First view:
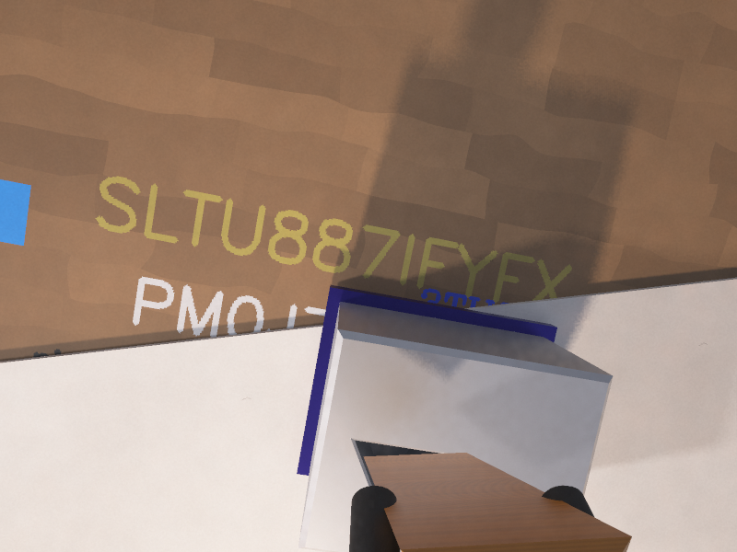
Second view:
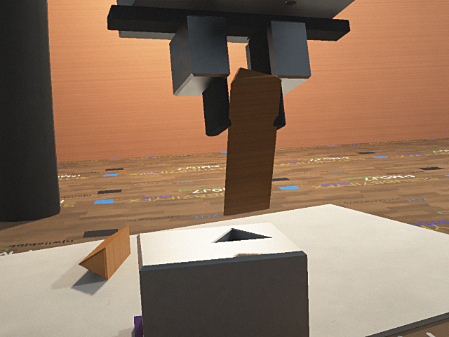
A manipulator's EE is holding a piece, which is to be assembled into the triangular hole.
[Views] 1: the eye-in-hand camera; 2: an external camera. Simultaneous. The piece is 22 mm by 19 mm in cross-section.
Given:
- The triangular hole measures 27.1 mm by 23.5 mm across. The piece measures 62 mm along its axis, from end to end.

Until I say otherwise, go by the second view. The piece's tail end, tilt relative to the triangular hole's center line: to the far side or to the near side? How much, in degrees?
18° to the near side
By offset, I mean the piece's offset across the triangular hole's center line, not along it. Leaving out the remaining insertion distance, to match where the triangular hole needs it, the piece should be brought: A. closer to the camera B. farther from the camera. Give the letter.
B
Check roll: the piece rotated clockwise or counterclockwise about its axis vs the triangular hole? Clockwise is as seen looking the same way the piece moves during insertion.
Counterclockwise
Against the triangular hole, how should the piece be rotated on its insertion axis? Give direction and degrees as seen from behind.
Clockwise 11°
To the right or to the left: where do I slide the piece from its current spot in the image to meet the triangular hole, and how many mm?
To the left, 2 mm
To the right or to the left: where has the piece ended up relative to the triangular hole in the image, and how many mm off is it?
To the right, 2 mm
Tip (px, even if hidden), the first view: x=415, y=485
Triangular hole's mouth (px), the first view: x=403, y=480
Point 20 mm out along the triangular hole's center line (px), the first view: x=415, y=531
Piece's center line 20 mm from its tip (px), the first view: x=434, y=508
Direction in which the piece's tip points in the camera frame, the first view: [-0.07, 0.21, 0.97]
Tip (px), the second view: x=241, y=207
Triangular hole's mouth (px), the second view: x=238, y=235
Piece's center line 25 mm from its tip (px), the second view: x=244, y=157
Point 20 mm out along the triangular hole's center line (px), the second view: x=236, y=193
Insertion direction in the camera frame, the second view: [0.05, 0.99, 0.14]
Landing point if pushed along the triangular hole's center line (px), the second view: x=242, y=239
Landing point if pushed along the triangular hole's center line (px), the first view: x=406, y=452
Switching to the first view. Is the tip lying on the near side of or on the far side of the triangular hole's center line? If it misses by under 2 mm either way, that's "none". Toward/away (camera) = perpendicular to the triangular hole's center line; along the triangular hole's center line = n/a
Near side
